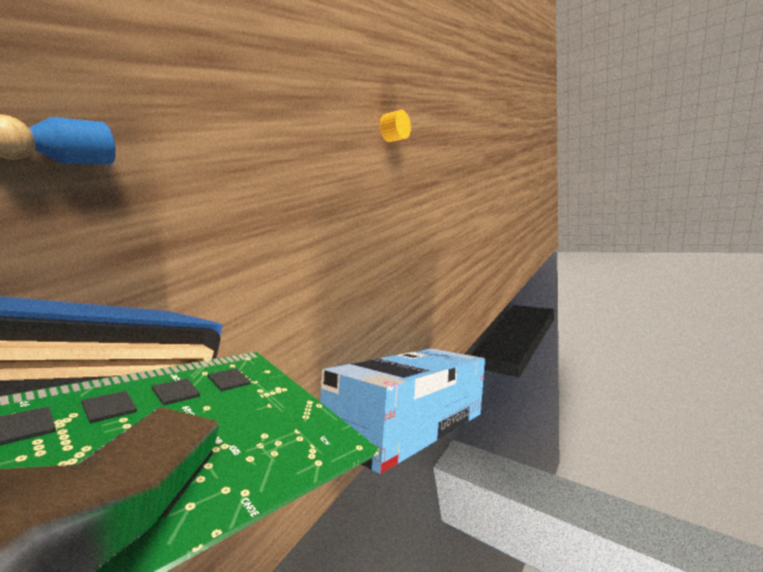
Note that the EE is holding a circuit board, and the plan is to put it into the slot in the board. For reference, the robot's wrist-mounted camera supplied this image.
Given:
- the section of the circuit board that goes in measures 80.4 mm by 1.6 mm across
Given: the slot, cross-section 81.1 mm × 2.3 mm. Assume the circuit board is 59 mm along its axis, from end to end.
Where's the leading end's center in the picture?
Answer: (114, 378)

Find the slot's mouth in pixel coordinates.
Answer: (52, 363)

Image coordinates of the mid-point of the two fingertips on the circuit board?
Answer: (181, 453)

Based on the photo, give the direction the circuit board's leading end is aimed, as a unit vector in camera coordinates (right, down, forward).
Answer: [-0.72, -0.30, 0.62]

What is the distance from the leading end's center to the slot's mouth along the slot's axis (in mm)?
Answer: 14.1

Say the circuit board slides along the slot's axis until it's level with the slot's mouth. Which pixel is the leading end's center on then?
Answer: (98, 362)

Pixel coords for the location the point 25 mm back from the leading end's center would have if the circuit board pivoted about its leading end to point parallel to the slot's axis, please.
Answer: (151, 417)

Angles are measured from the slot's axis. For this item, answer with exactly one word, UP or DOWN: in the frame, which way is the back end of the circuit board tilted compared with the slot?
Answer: DOWN

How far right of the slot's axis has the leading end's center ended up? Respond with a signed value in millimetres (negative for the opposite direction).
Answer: 9.5

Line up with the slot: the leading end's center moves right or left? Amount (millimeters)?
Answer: 9.5 mm left

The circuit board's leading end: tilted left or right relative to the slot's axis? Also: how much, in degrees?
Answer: 4 deg right

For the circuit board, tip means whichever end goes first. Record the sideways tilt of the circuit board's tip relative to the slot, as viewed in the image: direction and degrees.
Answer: Right, 4°

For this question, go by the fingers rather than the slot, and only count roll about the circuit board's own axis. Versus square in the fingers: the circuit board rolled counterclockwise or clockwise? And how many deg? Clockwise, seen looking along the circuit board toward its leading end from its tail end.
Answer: 5 deg counterclockwise

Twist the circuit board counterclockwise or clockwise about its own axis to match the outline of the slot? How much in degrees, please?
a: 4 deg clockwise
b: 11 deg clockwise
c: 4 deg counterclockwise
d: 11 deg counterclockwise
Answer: b

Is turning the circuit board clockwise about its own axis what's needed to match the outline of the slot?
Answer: Yes
